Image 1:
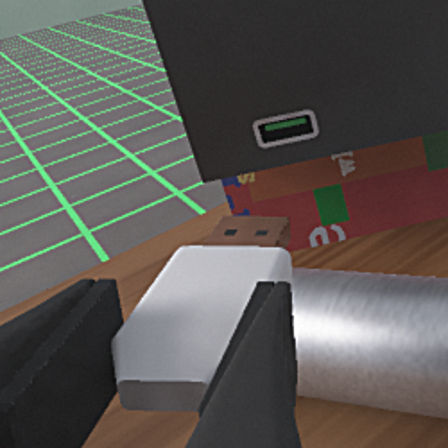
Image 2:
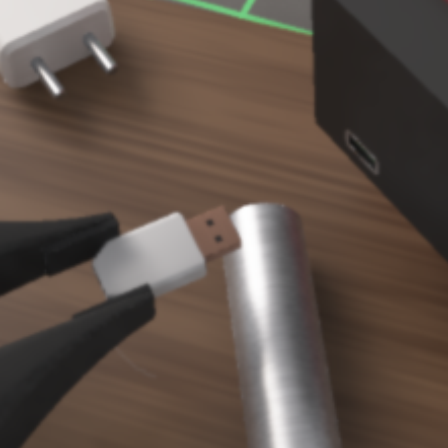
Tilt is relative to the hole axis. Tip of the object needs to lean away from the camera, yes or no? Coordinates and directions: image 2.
Yes

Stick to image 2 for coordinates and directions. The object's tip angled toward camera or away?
toward

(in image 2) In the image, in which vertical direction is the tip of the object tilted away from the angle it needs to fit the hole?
Down

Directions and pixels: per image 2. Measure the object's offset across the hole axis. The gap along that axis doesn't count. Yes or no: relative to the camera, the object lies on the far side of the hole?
Yes
